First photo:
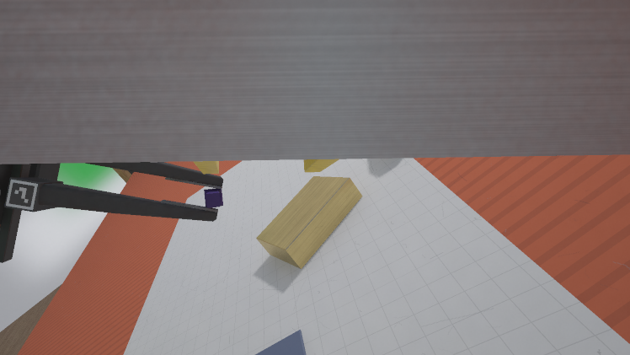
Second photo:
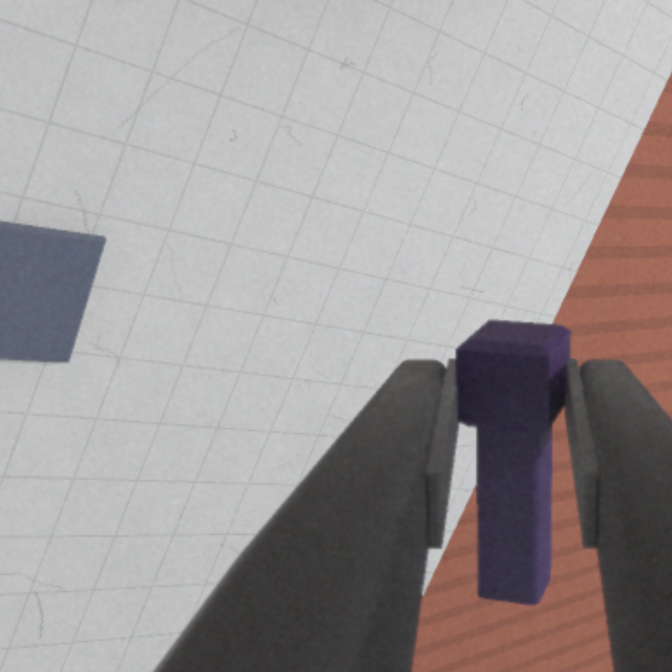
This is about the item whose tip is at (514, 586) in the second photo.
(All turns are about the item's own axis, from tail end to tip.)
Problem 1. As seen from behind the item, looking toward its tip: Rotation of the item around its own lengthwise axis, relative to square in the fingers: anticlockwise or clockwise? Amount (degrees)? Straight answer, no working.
16° clockwise
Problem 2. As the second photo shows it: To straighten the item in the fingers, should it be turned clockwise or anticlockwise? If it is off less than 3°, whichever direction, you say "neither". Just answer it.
anticlockwise
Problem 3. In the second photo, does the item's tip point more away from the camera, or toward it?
away
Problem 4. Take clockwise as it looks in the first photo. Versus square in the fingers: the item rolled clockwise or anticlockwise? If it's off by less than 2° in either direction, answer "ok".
anticlockwise
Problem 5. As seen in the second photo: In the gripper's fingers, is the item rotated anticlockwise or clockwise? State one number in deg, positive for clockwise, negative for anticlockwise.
16
